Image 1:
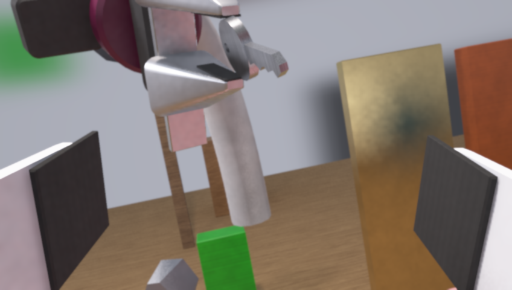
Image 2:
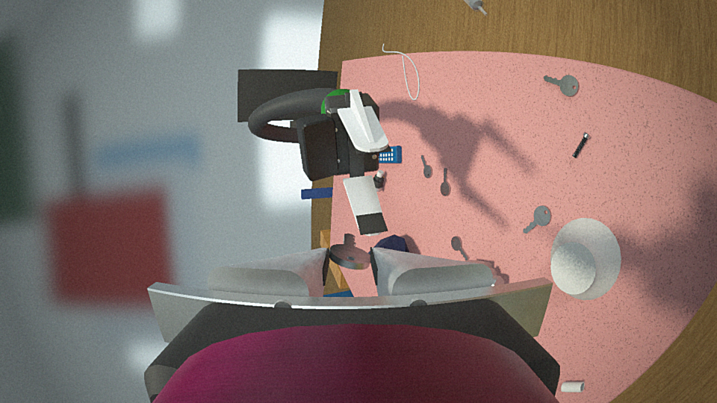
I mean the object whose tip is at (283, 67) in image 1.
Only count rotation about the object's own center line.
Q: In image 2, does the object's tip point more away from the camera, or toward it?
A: Away

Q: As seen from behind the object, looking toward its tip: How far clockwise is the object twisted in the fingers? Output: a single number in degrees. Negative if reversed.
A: 15
